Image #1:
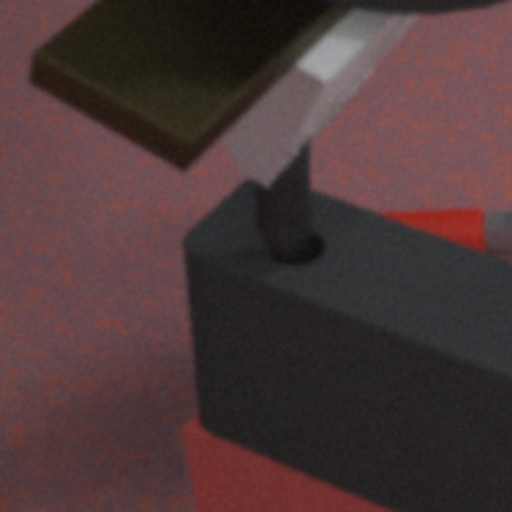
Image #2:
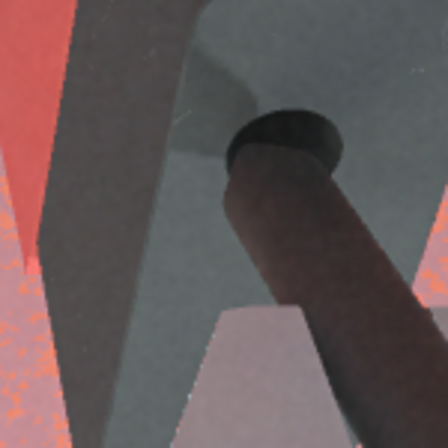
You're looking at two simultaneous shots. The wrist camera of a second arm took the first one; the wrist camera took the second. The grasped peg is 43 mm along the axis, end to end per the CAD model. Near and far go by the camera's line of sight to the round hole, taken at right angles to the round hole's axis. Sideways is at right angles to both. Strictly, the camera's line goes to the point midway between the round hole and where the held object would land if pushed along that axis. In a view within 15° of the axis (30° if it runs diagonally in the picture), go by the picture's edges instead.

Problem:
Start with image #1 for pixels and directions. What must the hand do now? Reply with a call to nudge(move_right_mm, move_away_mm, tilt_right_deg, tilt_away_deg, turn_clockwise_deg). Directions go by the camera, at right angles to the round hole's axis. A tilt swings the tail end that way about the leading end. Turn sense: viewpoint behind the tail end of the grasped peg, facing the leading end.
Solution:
nudge(1.8, 2.4, -1, -8, 0)
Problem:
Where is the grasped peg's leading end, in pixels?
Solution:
(284, 254)
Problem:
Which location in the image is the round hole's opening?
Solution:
(295, 247)
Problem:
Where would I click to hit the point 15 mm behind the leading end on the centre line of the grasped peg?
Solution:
(282, 176)
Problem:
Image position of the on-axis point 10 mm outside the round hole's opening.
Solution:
(293, 200)
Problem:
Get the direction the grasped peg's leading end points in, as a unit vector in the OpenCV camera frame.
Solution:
[-0.02, 0.84, 0.54]
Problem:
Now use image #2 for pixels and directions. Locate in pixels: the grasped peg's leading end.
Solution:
(250, 155)
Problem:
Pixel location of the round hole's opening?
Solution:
(283, 155)
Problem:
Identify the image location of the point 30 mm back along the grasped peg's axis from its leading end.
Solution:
(409, 400)
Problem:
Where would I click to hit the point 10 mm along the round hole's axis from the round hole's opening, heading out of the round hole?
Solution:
(314, 232)
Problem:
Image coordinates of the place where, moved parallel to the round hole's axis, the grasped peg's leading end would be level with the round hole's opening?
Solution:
(250, 152)
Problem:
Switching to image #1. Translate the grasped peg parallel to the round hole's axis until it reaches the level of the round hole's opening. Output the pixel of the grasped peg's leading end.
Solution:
(285, 256)
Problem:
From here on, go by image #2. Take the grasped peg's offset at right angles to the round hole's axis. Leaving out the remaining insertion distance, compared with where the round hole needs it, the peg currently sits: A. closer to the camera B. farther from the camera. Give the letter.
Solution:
A
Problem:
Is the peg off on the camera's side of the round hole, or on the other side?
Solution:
the camera's side
